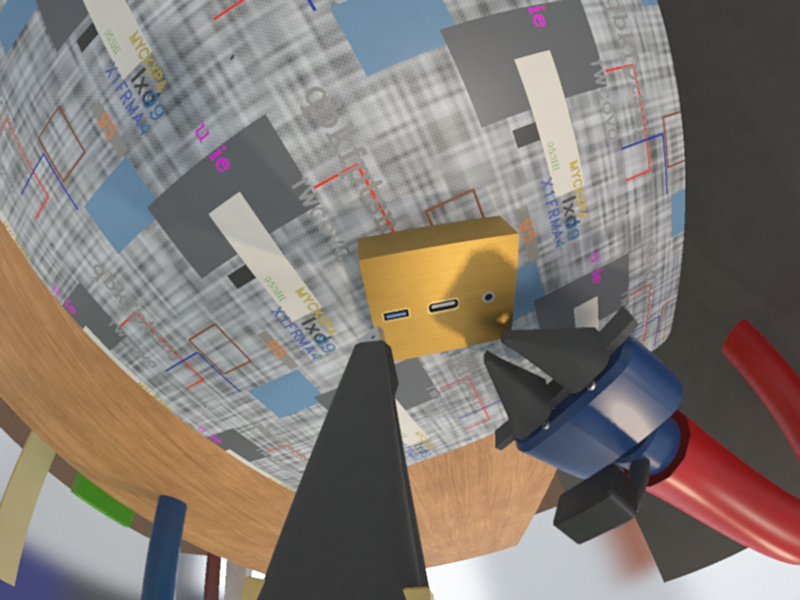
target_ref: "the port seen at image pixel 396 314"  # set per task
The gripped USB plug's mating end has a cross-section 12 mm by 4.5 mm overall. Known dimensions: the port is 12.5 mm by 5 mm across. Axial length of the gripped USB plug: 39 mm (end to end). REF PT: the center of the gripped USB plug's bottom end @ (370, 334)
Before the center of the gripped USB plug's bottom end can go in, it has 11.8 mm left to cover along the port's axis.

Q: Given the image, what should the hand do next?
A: Roll the gripped USB plug 31 degrees clockwise, as seen from its rear end. Shift the gripped USB plug 13.3 mm to the right. Then push it straight in.
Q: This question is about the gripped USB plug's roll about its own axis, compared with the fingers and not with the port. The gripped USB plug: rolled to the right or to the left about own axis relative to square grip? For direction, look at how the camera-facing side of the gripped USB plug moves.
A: left
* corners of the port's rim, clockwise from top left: (382, 313), (408, 308), (409, 316), (384, 321)
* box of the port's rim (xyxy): [382, 308, 409, 321]
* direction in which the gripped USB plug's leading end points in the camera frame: [-0.16, -0.57, 0.81]
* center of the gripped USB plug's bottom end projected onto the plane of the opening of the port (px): (369, 319)
